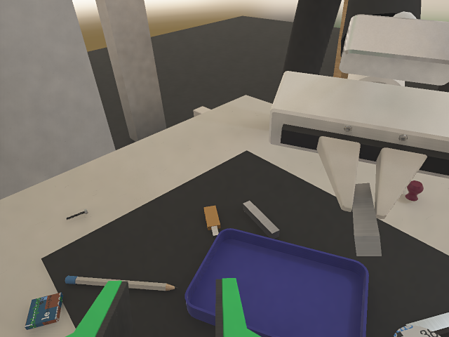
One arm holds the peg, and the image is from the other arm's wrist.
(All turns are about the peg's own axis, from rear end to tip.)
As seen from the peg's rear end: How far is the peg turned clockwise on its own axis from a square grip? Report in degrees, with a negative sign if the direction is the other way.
19.6

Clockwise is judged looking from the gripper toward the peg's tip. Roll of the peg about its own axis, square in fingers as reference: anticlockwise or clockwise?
clockwise

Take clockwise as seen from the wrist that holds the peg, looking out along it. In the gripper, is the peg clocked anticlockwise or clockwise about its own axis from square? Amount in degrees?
clockwise, 19.6°
